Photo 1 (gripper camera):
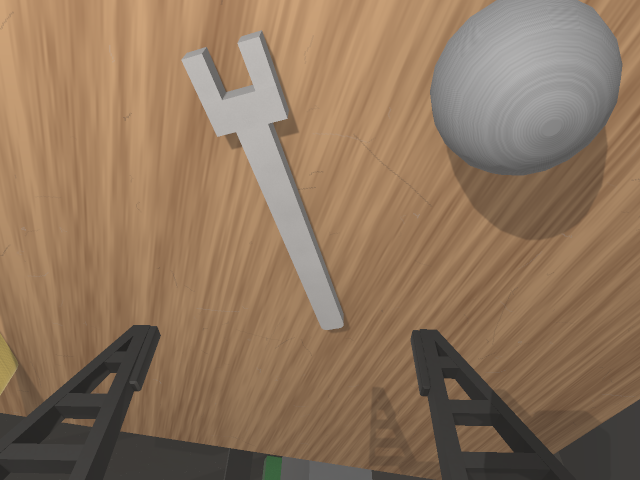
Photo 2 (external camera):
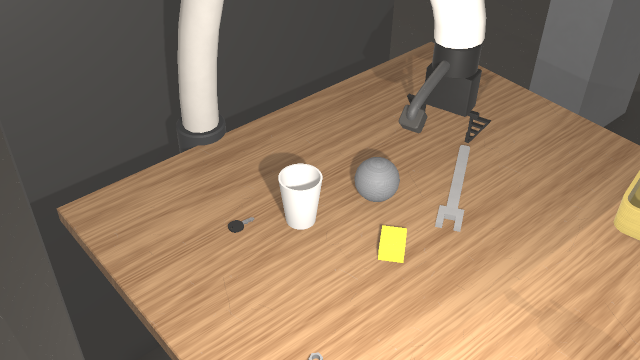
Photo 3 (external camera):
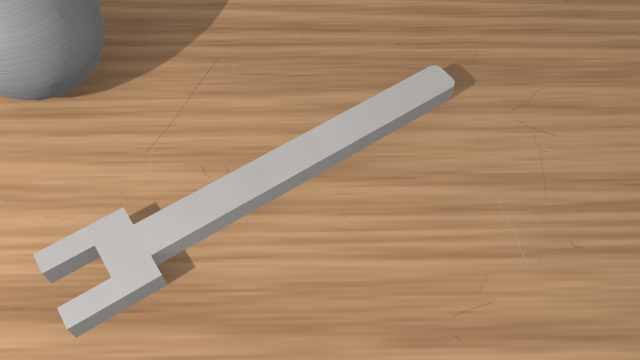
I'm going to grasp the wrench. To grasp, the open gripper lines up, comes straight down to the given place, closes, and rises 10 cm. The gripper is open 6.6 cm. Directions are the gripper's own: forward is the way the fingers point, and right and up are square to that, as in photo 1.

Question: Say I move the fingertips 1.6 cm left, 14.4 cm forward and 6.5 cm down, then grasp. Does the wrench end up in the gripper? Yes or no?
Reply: Yes
